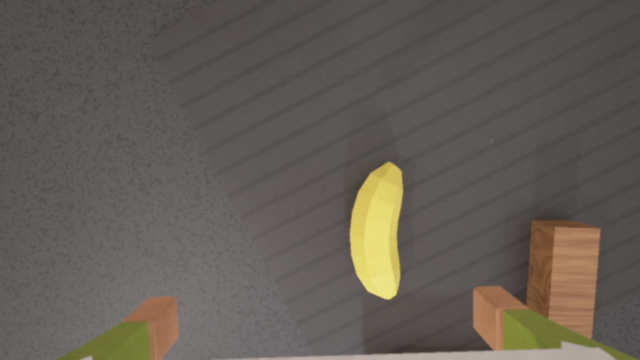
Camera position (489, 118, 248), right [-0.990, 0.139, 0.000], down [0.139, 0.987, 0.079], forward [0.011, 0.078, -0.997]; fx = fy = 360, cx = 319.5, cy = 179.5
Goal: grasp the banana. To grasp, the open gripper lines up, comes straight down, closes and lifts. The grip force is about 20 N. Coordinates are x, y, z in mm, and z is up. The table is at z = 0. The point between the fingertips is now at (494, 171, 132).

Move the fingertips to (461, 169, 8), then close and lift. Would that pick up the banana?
Yes

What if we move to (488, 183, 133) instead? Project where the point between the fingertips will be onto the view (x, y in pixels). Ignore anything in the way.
(349, 345)
